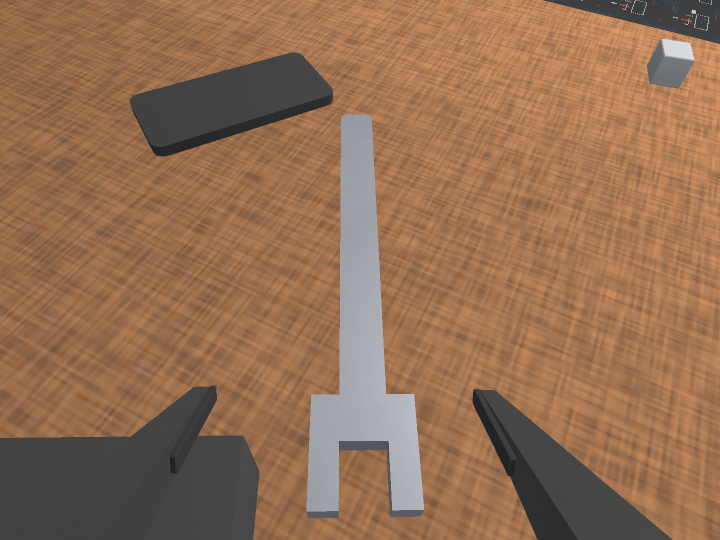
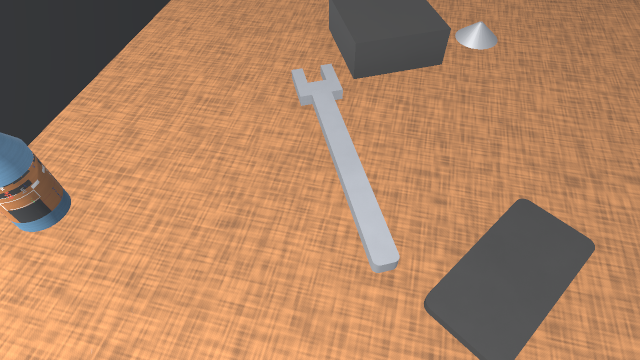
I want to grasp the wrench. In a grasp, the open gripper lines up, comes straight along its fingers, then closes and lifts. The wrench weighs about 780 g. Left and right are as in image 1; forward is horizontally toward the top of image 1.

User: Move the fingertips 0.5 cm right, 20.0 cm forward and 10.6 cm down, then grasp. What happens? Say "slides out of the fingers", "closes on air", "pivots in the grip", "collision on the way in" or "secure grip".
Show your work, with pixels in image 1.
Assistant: Open fingertips: [303, 182] and [410, 184]
Their height above the table: 0.6 cm
Way in: clear.
The fingers overlap it by 1.4 cm from their tips.
Width at the pads: 2.2 cm
Once gripped, the pads press on it head-on.
Weight: about 780 g
Center of mass: [359, 282]
That's more twist than the pads can resist.
Answer: pivots in the grip

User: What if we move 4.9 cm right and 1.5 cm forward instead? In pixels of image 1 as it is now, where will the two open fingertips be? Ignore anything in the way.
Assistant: [384, 347] and [621, 351]

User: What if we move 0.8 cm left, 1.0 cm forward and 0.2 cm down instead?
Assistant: [197, 364] and [441, 367]
